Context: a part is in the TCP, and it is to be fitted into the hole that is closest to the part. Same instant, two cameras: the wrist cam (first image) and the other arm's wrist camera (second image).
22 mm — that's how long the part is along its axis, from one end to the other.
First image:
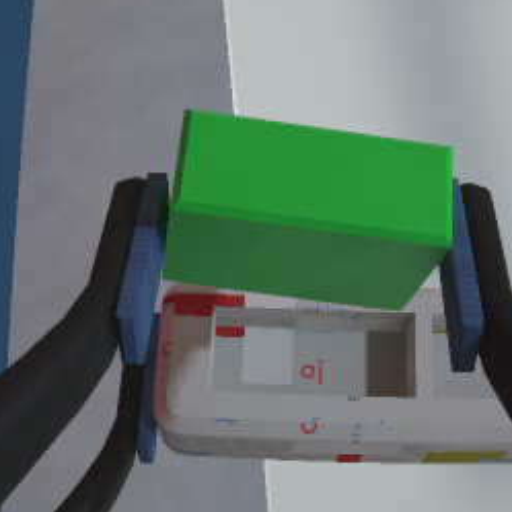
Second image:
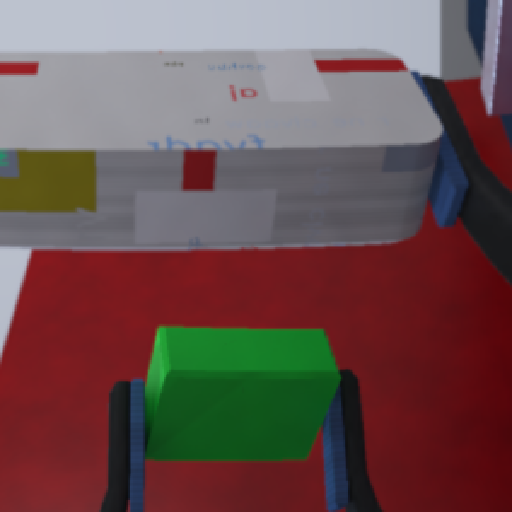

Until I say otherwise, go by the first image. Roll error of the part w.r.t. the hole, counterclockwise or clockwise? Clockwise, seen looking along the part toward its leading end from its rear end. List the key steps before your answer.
Across its leading end, its midline runs from (174, 238) to (394, 267)
Matched to the hole, that would run from (174, 243) to (395, 262)
So it's rolled about 3° clockwise
Answer: Clockwise
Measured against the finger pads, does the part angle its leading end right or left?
Left
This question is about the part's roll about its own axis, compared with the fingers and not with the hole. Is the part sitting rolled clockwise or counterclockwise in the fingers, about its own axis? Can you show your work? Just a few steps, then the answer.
Across its leading end, its midline runs from (174, 238) to (394, 267)
Square in the fingers, that would run from (174, 244) to (395, 261)
So it's rolled about 3° clockwise
Answer: Clockwise
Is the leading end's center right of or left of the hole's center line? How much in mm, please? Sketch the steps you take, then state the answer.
Leading end at (286, 253), hole at (313, 351)
Gap along the axis ≈ 31.0 mm
Pushed straight in, it lands at (278, 340)
Its miss has a component of 36.5 px left
Scale that way ≈ 6.86 px/mm
Offset = 36.5 / 6.86 = 5.3 mm
Answer: Left, 5.3 mm
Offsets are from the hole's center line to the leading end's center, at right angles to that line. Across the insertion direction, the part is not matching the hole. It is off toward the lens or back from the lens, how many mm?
Back from the lens, 1.1 mm.
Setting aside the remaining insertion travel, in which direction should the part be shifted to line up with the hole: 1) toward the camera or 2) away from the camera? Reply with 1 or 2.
1
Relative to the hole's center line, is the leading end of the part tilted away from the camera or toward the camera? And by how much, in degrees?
Away, 2°
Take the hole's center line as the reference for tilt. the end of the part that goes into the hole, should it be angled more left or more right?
right
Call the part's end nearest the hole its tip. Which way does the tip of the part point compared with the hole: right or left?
Left
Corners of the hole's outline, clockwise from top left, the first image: (213, 305), (414, 312), (416, 397), (207, 390)
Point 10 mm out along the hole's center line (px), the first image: (318, 328)
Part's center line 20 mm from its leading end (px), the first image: (315, 182)
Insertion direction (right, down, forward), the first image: [0.06, 0.52, 0.85]
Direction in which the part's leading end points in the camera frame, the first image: [-0.06, 0.47, 0.88]
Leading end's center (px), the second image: (250, 349)
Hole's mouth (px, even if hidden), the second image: (236, 197)
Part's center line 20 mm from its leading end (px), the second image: (224, 431)
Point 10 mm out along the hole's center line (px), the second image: (230, 255)
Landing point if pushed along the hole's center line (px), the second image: (273, 189)
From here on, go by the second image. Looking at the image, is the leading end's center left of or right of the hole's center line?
Right
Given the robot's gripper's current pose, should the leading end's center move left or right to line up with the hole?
Left
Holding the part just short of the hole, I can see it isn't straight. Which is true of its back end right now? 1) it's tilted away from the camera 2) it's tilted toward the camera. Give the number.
2
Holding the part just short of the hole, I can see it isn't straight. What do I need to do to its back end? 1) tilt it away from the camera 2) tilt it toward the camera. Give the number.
1
